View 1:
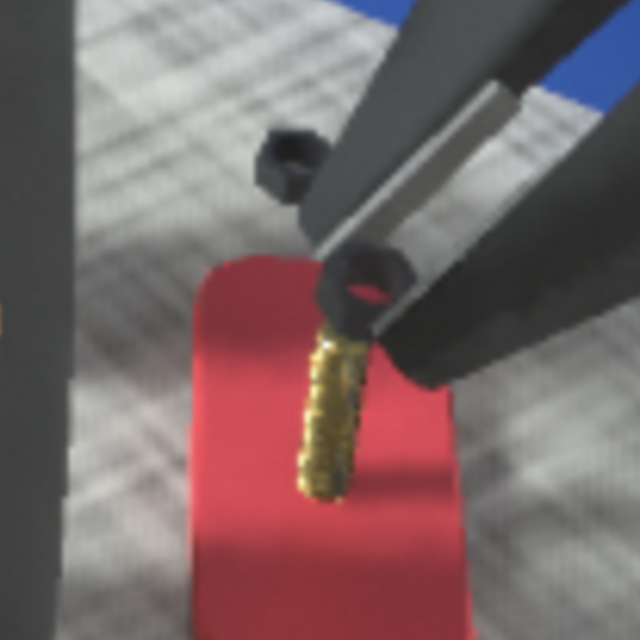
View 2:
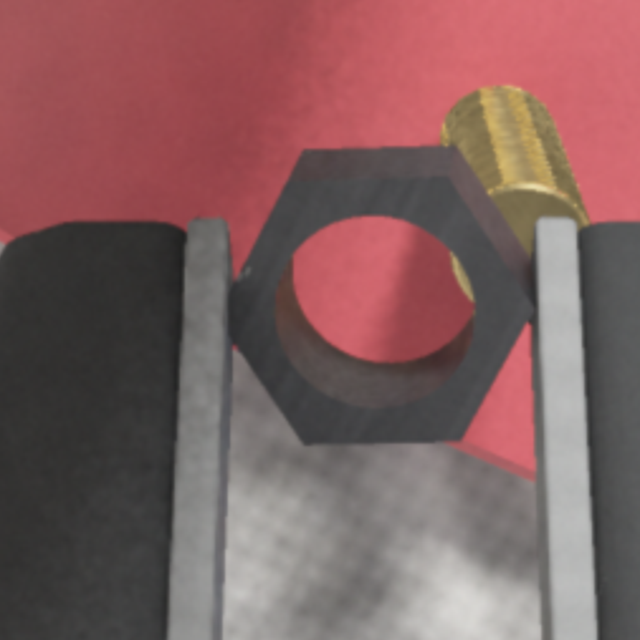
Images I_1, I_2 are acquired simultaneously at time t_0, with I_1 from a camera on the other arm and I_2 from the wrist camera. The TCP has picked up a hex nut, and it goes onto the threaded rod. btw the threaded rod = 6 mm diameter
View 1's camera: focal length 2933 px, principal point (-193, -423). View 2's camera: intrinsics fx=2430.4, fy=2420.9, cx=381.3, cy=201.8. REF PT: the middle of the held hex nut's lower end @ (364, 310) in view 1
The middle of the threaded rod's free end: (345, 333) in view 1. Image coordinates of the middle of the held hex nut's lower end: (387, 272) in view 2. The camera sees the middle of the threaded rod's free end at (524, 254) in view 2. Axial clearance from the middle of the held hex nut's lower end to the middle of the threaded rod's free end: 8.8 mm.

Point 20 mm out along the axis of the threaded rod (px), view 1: (365, 193)
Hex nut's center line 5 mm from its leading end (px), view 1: (373, 277)
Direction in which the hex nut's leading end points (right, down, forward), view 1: [-0.07, 0.83, 0.55]
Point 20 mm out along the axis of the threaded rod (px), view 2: (559, 403)
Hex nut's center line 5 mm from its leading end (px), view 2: (374, 312)
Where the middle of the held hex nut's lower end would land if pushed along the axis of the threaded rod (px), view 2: (386, 217)
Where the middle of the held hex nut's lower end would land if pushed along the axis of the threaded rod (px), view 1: (356, 371)

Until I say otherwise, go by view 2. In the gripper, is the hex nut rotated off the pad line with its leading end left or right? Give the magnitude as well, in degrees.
Right, 5.0°

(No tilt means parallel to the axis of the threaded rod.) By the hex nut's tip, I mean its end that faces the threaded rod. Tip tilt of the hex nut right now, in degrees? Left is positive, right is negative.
-4.9°

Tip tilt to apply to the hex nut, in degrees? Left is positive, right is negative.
+4.9°

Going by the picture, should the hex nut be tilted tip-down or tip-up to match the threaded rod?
tip-down

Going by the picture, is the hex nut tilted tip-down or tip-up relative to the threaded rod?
tip-up

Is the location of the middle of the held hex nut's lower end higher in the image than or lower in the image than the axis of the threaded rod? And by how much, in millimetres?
Higher, 1.5 mm

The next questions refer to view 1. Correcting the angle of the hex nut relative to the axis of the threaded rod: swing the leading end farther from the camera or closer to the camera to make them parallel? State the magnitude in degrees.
Closer, 3.2°
